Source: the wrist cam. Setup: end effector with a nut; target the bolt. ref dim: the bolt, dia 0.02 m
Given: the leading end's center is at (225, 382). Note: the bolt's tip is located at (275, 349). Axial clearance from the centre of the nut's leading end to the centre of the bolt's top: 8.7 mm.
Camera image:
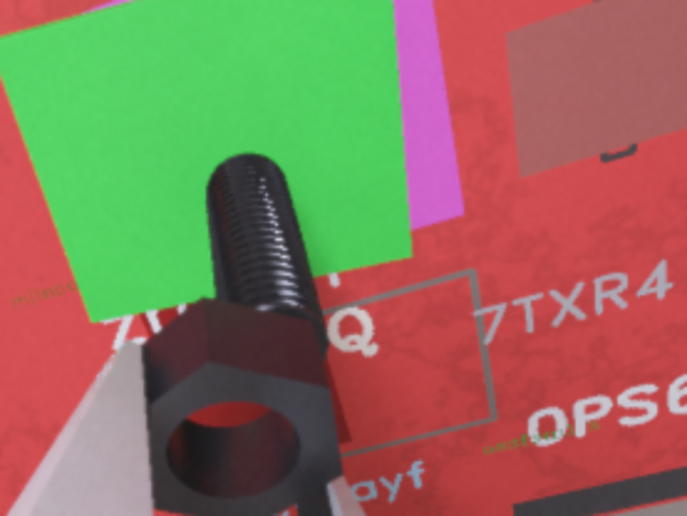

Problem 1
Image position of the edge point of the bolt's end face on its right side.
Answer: (326, 342)
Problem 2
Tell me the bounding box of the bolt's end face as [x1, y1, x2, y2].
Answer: [224, 308, 326, 388]
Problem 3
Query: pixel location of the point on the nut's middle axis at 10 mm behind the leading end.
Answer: (229, 421)
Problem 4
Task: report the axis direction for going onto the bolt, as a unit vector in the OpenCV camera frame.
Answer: [0.01, -0.61, 0.79]
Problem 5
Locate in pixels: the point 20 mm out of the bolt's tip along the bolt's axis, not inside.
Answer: (288, 425)
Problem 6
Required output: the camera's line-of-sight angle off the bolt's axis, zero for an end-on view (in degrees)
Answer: 38.0 degrees
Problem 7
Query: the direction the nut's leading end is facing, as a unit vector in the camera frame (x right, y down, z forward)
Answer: [0.00, -0.61, 0.79]
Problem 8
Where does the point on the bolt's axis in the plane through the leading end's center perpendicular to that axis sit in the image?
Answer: (280, 380)
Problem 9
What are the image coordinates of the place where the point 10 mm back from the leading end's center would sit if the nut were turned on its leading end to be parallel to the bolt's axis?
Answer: (229, 421)
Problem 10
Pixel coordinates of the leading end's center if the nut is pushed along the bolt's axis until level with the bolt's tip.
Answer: (222, 351)
